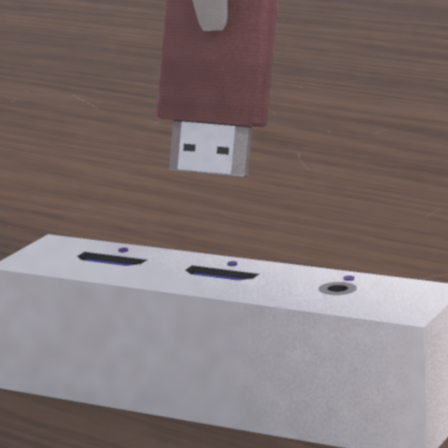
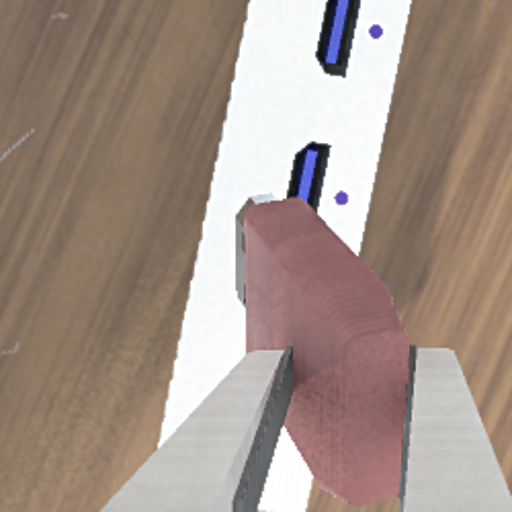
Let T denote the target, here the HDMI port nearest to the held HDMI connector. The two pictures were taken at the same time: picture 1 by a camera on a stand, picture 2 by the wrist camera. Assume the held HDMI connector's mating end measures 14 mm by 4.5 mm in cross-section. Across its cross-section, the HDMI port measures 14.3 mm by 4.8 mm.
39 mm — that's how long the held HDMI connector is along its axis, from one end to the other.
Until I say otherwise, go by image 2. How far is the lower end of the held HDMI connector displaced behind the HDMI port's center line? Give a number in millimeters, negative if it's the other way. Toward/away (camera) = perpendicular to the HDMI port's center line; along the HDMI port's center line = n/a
+0.3
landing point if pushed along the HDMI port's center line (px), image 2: (255, 197)
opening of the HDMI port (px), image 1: (219, 273)
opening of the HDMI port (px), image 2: (304, 191)

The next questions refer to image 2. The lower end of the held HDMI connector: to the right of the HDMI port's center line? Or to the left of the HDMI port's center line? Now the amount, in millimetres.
left, 6.7 mm

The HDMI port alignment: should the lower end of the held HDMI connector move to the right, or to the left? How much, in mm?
right, 6.7 mm
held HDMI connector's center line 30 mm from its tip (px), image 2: (342, 372)
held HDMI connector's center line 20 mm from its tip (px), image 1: (216, 61)

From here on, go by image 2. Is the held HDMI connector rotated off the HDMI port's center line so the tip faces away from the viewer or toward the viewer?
toward

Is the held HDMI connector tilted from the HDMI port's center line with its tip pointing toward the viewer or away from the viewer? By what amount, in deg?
toward, 4°
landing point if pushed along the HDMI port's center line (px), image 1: (212, 285)
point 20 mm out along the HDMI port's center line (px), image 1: (214, 170)
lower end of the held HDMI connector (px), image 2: (253, 252)

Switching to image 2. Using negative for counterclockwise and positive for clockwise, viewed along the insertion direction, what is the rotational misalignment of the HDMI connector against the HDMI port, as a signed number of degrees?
-13°
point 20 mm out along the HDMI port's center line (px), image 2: (309, 241)

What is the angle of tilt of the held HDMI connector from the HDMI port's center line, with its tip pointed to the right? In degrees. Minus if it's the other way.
-17

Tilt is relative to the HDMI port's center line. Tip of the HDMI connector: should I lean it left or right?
Right.
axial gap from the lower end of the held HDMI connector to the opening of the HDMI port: 21.4 mm
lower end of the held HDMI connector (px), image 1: (207, 173)
